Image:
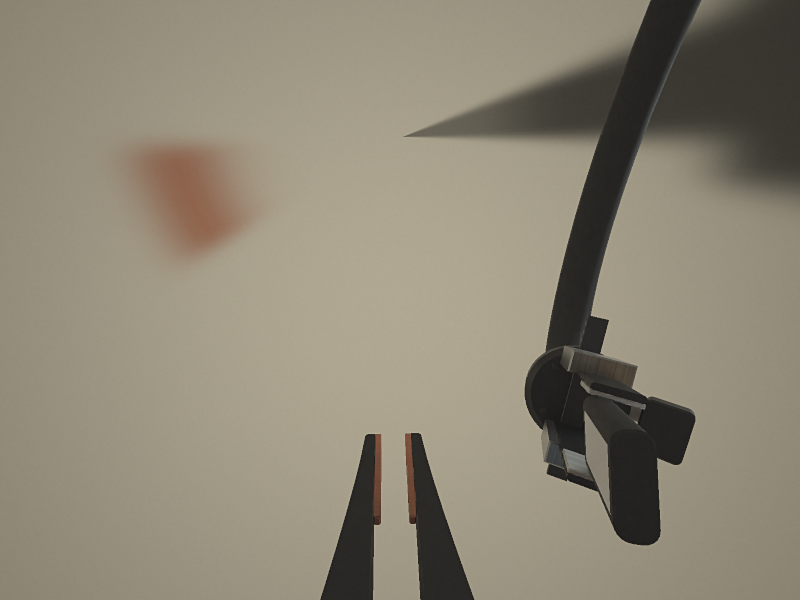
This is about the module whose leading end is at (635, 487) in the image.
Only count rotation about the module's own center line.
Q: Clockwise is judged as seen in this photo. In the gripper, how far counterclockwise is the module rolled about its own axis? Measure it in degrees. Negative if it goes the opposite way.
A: 15.4

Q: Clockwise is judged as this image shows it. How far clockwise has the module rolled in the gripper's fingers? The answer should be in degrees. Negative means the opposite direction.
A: -15.4

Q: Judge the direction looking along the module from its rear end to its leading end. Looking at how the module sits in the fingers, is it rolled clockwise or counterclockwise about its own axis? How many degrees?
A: clockwise, 15.4°
